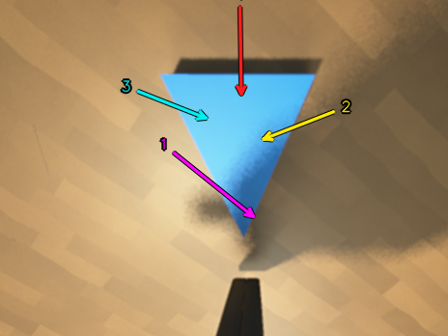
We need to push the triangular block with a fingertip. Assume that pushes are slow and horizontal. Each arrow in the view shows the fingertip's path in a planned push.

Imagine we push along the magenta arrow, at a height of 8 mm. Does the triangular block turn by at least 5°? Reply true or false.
true
